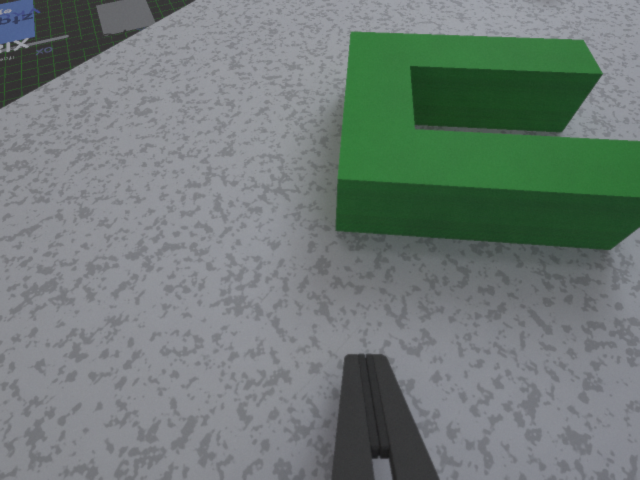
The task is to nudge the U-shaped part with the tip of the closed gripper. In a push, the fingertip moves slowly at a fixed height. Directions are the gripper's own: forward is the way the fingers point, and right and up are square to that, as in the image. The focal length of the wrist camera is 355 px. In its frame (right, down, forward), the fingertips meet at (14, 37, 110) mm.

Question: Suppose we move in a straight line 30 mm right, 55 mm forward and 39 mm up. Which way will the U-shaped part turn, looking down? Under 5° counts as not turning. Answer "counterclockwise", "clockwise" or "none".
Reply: none

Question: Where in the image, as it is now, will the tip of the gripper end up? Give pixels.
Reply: (426, 192)

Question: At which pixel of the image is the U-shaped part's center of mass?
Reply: (451, 128)

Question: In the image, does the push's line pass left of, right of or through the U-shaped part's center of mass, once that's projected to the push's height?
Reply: Through it

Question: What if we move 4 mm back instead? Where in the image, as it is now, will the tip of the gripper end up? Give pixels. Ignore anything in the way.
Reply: (366, 367)

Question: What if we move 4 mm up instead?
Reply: (365, 348)

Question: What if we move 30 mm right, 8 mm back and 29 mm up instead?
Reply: (487, 289)
